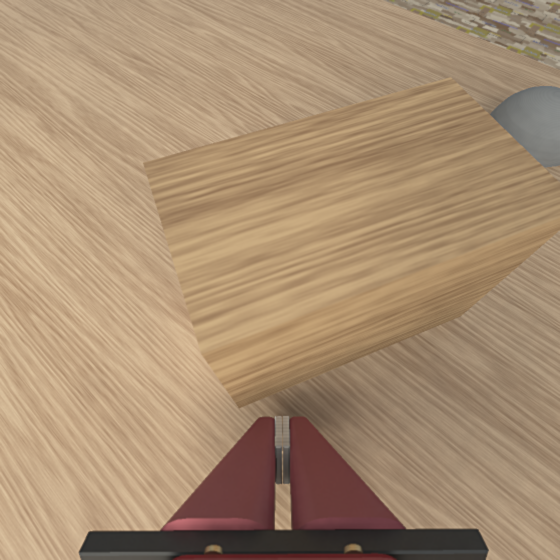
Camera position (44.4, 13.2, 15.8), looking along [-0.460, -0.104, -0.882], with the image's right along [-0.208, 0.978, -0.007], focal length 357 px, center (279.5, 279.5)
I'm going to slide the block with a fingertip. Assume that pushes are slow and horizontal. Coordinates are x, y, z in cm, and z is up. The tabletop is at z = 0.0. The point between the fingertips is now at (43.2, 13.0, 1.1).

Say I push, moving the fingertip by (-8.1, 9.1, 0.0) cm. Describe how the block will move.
It slides along with almost no turn.

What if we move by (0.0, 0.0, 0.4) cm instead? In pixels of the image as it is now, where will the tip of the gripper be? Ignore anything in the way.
(282, 432)

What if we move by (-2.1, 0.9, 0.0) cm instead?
(314, 382)

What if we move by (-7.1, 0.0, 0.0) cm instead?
(313, 273)

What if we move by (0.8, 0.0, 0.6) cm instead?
(277, 456)
